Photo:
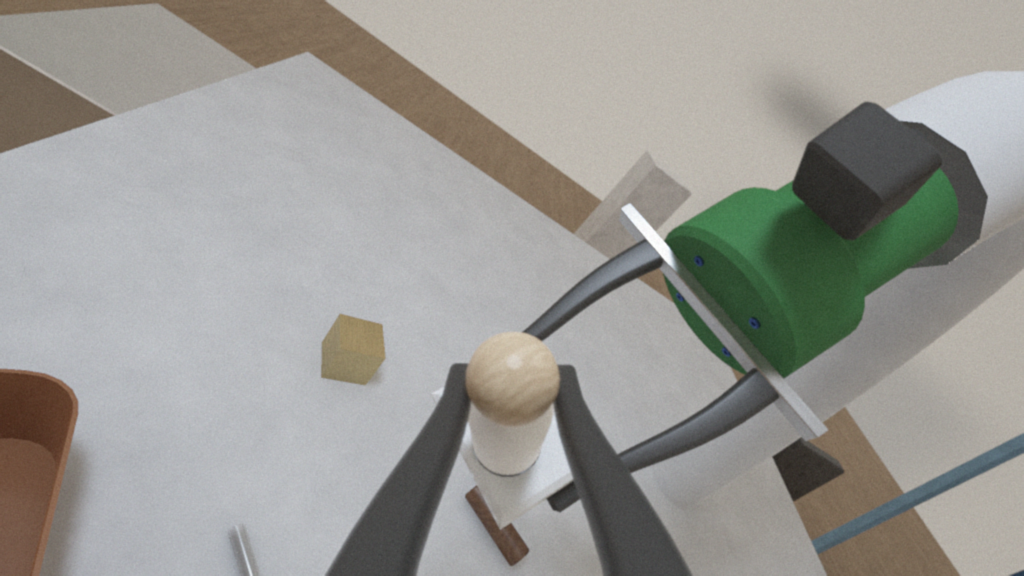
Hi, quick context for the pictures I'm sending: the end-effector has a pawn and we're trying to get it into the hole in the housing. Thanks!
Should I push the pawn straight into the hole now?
Yes. It's lined up and straight, so guide it straight in.
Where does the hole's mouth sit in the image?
(507, 440)
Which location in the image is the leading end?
(507, 437)
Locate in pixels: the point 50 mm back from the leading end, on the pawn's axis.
(510, 400)
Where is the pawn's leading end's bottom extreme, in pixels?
(507, 473)
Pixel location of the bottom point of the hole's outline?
(507, 477)
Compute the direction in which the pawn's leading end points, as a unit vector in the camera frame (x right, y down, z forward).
[-0.03, 0.48, 0.88]
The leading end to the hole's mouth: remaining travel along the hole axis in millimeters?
Can't tell exactly when looking along the axis: roughly 0 to 13 mm. A look from the side would settle it.
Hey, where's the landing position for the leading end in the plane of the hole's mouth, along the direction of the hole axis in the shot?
(507, 440)
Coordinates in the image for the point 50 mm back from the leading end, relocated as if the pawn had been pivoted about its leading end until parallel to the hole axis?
(510, 400)
